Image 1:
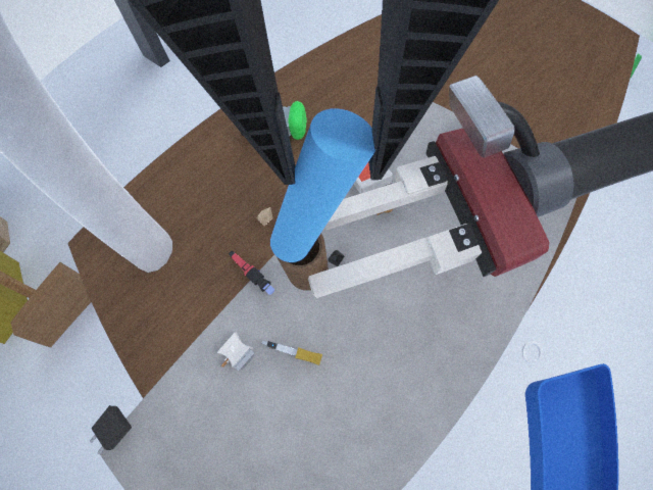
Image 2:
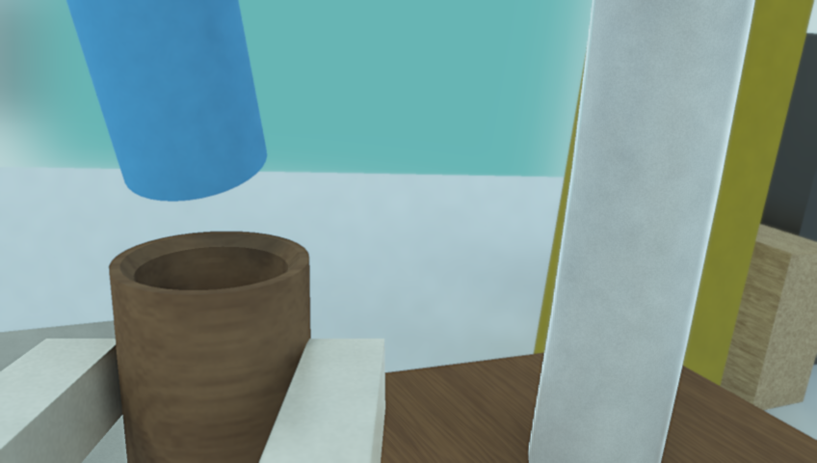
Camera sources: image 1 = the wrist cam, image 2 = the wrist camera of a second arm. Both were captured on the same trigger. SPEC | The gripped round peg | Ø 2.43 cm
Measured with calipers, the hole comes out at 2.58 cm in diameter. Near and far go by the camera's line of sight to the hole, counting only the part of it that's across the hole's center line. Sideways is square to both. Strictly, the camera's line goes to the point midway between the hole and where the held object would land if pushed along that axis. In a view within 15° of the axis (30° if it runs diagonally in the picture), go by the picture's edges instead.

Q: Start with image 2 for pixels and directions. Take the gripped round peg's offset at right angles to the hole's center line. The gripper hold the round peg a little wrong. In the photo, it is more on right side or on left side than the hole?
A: Left side
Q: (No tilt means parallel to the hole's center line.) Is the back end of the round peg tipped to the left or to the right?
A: left
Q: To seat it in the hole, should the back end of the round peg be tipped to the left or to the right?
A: right
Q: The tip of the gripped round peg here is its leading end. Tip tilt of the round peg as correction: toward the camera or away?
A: As correction, the tip should be tilted 16.4° toward the camera.
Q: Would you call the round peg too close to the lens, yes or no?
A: No
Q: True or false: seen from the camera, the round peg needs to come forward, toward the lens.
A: True
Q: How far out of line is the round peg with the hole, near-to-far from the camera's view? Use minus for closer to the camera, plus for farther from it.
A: +5.5 mm
